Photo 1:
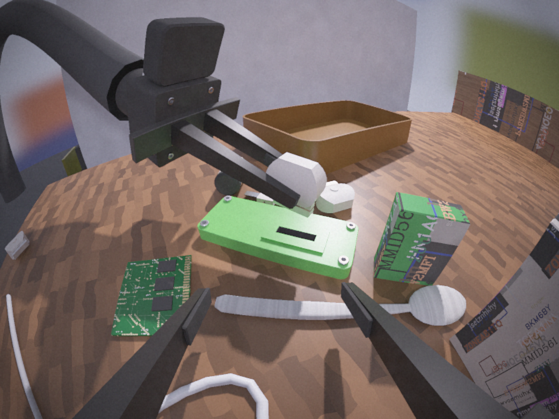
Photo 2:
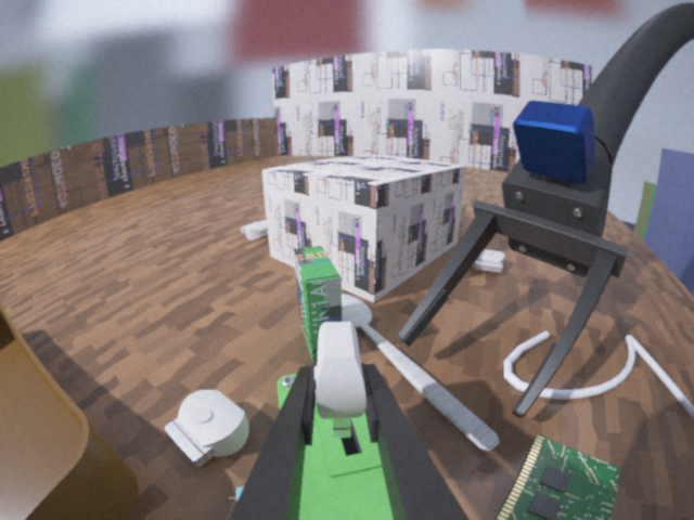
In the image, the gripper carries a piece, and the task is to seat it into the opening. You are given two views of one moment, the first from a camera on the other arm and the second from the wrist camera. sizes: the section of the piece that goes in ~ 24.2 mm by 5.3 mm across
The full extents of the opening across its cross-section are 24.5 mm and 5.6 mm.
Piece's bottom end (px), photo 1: (292, 208)
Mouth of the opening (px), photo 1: (296, 233)
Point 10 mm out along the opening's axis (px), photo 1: (296, 221)
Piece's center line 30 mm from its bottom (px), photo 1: (298, 163)
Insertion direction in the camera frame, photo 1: [0.01, 0.80, 0.60]
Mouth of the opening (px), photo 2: (346, 428)
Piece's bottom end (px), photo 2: (340, 412)
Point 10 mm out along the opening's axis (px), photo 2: (346, 414)
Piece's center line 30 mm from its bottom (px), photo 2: (338, 343)
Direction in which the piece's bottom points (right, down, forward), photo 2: [0.01, 0.94, 0.33]
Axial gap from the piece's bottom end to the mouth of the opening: 17 mm
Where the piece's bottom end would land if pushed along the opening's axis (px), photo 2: (341, 437)
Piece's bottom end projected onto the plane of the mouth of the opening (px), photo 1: (291, 229)

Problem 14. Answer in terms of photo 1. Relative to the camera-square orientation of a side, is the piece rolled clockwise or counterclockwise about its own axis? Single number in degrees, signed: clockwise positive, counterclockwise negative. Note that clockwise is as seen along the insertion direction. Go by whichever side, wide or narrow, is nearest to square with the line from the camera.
24

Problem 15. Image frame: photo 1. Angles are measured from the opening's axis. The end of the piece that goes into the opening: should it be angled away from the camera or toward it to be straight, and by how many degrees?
Toward the camera, 3°

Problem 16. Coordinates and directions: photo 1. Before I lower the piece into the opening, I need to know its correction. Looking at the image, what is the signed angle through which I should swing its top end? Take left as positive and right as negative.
5°

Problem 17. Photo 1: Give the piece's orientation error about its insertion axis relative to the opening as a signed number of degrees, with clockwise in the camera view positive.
10°

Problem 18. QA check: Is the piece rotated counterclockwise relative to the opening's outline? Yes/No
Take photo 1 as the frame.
No

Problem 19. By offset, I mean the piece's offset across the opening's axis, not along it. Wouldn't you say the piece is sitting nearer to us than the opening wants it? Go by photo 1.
No

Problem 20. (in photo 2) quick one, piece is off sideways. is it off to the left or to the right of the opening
to the left
